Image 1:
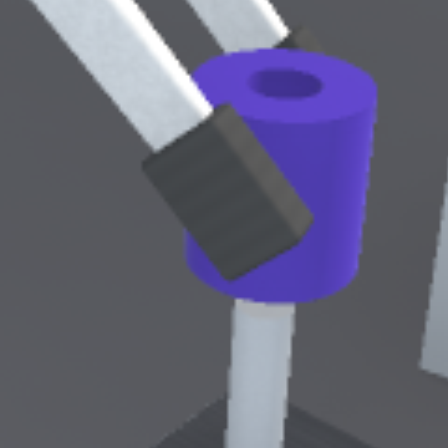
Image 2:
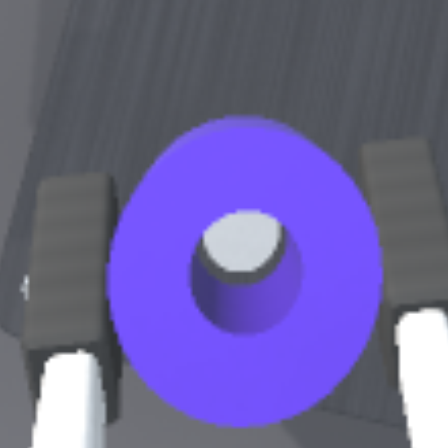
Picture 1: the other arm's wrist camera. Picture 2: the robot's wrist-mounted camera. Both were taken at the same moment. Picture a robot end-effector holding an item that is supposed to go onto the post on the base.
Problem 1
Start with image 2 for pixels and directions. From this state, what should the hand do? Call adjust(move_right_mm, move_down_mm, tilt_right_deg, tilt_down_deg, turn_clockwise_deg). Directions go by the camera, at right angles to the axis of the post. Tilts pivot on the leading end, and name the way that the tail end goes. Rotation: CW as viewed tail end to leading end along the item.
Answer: adjust(0.1, 0.3, 0, 0, 0)
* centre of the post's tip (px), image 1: (264, 302)
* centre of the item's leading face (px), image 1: (270, 258)
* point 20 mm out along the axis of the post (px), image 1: (277, 139)
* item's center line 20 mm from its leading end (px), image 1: (284, 87)
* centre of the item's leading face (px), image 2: (241, 235)
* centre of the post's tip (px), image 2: (241, 230)
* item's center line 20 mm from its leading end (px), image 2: (246, 271)
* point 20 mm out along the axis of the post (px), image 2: (245, 264)
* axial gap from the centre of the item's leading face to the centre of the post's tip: 5.8 mm
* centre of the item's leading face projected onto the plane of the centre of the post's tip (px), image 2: (240, 226)
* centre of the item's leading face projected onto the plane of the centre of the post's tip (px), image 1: (267, 303)
